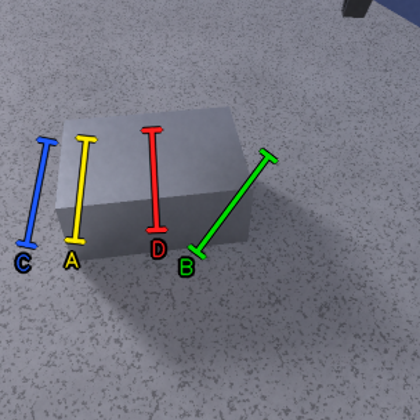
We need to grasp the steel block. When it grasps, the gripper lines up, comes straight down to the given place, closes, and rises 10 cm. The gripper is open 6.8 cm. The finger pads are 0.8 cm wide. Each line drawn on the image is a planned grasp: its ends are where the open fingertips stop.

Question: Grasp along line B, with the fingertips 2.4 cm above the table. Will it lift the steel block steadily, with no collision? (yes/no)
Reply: no
